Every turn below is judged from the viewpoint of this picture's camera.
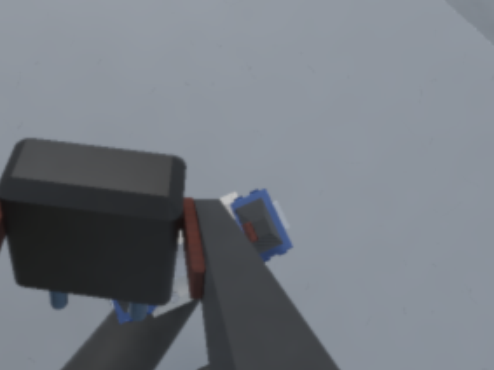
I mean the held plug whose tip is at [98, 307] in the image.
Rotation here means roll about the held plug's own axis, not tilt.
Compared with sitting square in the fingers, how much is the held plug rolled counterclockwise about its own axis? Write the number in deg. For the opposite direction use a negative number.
-7
